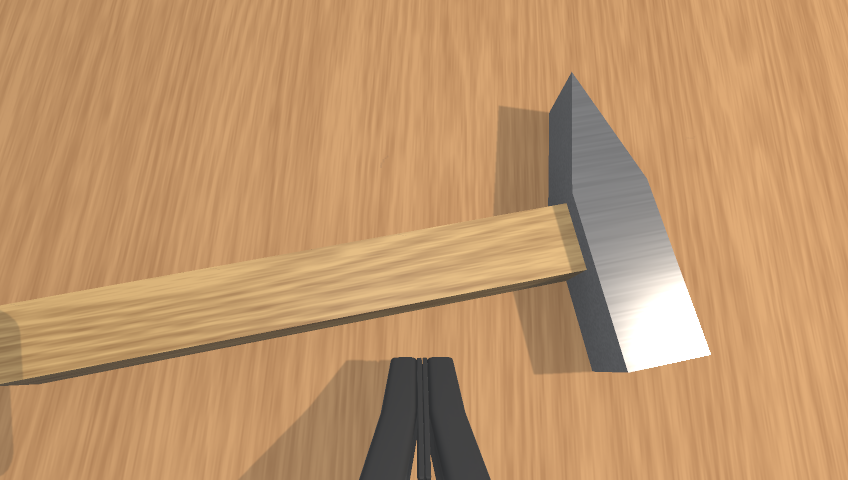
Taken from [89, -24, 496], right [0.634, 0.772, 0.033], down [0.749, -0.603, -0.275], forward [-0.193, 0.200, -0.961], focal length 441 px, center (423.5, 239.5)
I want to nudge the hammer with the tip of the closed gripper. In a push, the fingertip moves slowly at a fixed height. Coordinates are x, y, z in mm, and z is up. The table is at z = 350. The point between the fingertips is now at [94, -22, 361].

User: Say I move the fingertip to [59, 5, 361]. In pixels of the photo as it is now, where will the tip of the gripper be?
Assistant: [419, 230]

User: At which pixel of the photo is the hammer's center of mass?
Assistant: [575, 249]

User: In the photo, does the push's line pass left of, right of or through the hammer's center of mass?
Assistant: Left of it

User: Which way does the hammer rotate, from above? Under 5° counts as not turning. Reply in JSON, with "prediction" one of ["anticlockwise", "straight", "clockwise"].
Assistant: {"prediction": "clockwise"}

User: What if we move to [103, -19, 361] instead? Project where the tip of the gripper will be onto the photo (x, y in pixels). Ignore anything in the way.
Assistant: [449, 394]

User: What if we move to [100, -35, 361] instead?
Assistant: [402, 423]

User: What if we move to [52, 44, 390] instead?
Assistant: [515, 99]
